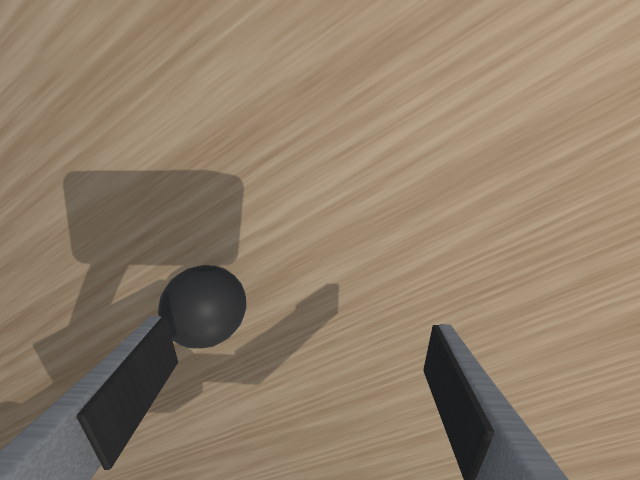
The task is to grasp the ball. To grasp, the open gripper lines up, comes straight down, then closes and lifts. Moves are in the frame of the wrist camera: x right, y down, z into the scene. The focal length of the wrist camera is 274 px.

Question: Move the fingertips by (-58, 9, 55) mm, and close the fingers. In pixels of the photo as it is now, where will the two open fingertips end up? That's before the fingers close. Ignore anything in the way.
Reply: (122, 319) and (282, 323)

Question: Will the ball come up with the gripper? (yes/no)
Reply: yes

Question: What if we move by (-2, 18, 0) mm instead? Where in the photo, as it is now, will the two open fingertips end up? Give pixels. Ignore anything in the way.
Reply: (168, 391) and (422, 400)

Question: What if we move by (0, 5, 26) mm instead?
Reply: (203, 331) and (404, 337)

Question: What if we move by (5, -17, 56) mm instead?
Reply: (235, 273) and (396, 277)

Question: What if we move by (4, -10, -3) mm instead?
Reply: (180, 315) and (443, 322)

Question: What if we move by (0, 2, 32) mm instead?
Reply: (209, 319) and (400, 325)

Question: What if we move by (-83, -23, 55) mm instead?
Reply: (77, 263) and (236, 267)

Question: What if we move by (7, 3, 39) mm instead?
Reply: (228, 318) and (410, 323)

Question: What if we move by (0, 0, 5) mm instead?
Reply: (180, 335) and (422, 342)
